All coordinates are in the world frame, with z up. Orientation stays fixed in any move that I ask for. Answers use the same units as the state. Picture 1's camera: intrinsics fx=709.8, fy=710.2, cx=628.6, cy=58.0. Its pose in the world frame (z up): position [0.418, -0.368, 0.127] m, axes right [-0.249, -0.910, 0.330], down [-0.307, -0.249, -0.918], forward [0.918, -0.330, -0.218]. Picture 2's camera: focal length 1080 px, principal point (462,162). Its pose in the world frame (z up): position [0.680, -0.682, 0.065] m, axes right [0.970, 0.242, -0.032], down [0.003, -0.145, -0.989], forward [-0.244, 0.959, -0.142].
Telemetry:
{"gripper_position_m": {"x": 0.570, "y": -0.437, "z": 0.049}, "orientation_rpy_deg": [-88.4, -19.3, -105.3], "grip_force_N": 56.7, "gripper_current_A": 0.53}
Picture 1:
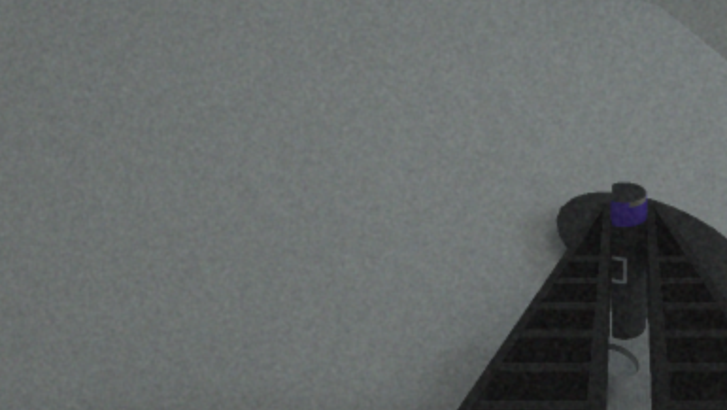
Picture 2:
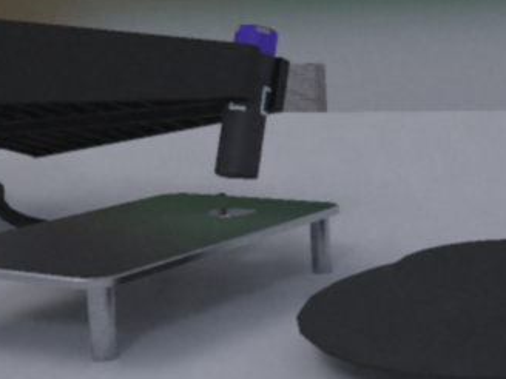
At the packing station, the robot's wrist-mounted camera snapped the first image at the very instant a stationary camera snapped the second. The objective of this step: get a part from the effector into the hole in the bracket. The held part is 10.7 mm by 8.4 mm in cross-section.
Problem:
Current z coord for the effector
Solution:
0.049
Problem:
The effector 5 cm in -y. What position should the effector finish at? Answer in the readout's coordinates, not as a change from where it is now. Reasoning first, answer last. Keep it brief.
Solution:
Now at {"x": 0.570, "y": -0.437, "z": 0.049}
Move by {"x": 0.000, "y": -0.050, "z": 0.000}
x: 0.570 + 0.000 = 0.570
y: -0.437 - 0.050 = -0.487
z: 0.049 + 0.000 = 0.049
=> {"x": 0.570, "y": -0.487, "z": 0.049}
